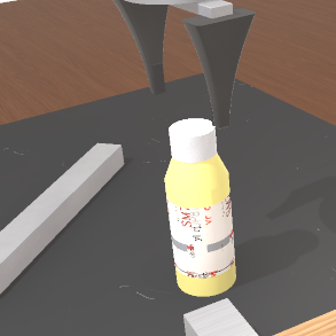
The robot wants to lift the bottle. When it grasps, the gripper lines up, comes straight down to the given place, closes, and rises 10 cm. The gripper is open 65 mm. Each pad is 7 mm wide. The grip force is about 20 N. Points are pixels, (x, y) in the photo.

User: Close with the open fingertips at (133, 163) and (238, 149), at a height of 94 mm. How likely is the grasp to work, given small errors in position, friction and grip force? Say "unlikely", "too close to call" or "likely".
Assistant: likely
